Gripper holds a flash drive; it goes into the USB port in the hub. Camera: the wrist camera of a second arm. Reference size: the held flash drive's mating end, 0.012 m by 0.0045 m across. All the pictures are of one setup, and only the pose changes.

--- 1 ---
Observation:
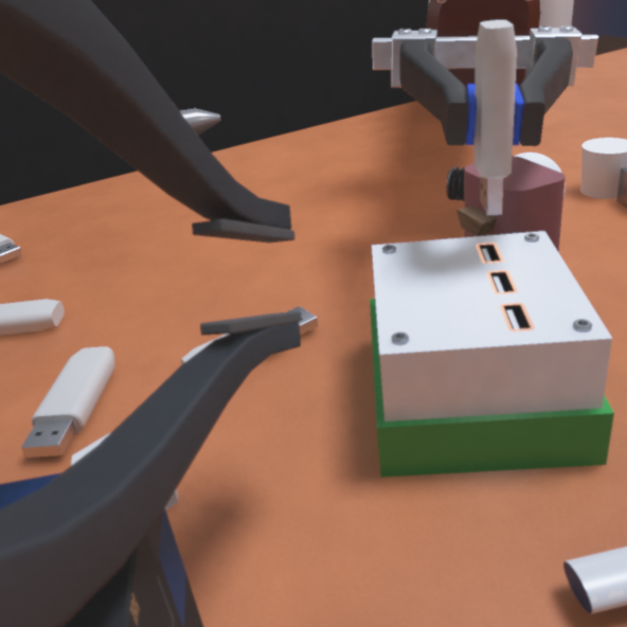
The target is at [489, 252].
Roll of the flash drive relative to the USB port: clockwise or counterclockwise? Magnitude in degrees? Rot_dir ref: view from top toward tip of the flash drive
0.0°

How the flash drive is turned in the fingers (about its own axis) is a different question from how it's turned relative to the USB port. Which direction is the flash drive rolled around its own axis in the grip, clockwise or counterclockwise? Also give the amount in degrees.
counterclockwise, 7.9°

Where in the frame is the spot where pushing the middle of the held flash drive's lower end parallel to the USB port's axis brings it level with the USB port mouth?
[489, 252]

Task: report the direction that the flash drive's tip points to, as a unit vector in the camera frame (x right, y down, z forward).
[0.10, 0.85, 0.51]

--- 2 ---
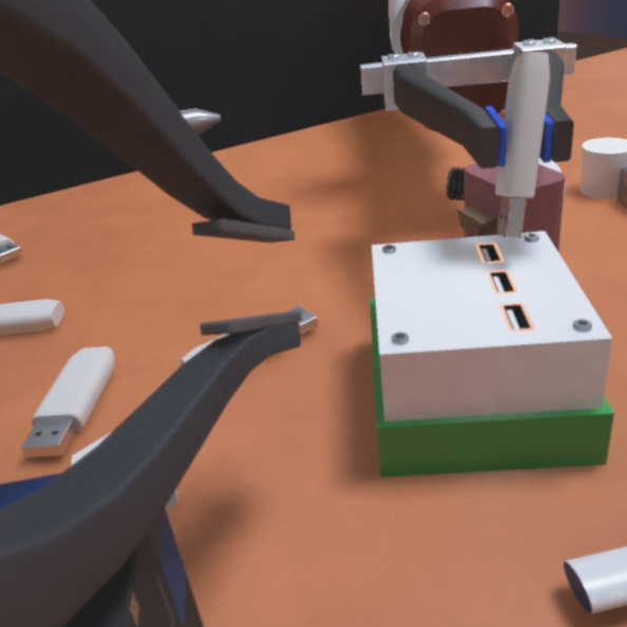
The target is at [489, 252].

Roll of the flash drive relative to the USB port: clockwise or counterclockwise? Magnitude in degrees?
0.0°

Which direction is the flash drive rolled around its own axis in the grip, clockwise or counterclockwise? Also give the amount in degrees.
counterclockwise, 1.5°

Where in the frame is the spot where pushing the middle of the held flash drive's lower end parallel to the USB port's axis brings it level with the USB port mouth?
[507, 258]

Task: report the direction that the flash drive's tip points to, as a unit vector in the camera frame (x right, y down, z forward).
[-0.07, 0.98, 0.21]

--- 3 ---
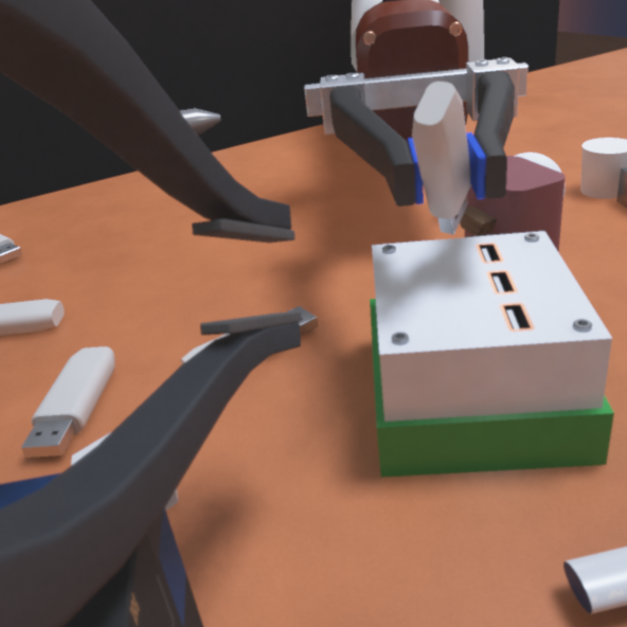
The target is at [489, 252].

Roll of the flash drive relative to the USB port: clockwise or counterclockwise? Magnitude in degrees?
clockwise, 30.7°

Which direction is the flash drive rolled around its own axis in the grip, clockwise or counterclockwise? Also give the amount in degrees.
clockwise, 27.8°

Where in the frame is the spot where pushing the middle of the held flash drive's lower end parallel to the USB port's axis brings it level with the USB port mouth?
[454, 253]

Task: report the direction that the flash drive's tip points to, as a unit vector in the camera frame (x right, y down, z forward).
[0.26, 0.41, 0.88]

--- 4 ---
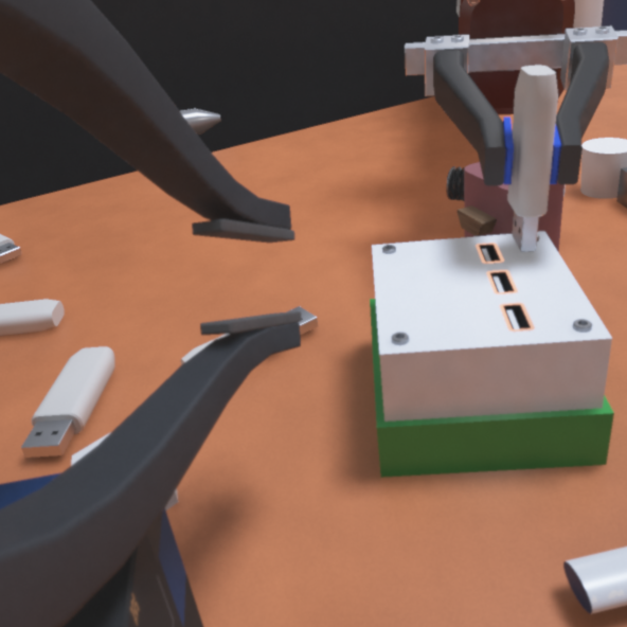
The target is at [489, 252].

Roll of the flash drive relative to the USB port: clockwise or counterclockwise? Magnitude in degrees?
counterclockwise, 0.8°

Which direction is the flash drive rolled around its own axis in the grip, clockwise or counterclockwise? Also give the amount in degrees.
counterclockwise, 10.2°

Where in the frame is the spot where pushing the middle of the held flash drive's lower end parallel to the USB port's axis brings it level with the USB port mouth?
[523, 251]

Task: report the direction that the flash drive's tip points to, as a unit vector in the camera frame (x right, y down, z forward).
[0.08, 0.86, 0.51]

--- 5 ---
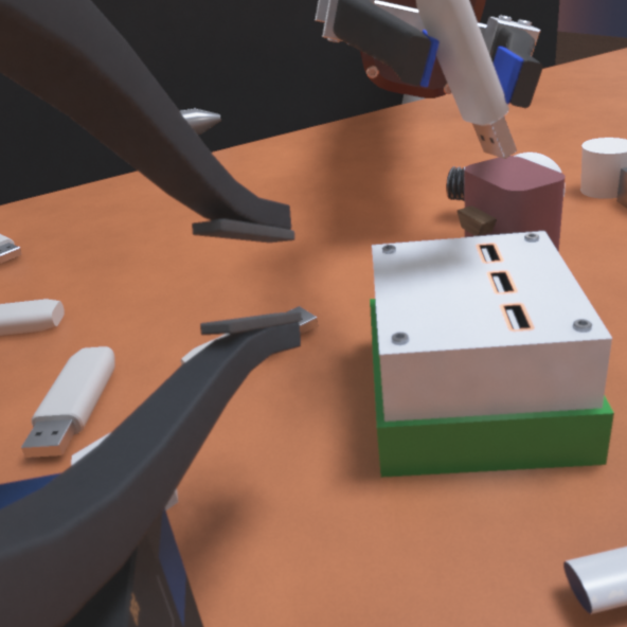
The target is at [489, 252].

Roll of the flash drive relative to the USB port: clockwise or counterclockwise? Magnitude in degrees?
counterclockwise, 20.8°

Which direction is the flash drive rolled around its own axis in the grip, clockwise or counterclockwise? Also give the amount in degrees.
counterclockwise, 21.8°

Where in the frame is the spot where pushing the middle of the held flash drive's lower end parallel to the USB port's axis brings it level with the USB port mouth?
[497, 248]

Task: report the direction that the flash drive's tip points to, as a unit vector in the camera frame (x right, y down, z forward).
[0.46, 0.75, 0.48]
